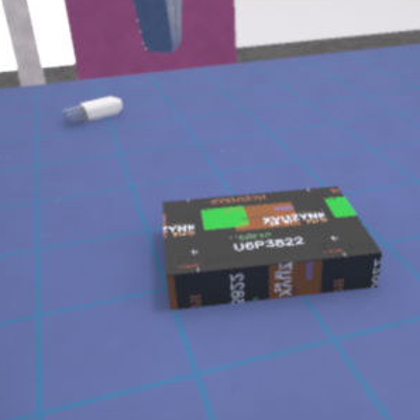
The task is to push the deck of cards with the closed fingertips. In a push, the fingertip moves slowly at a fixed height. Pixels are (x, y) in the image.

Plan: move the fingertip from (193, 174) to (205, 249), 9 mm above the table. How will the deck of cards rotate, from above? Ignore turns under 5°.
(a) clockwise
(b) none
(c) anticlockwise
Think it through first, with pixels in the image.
In the image, it goes mostly down.
The center of mass is at (262, 241).
The push's line passes left of the center of mass.
Pushing down, left of the center of mass, turns it counterclockwise.
Answer: c
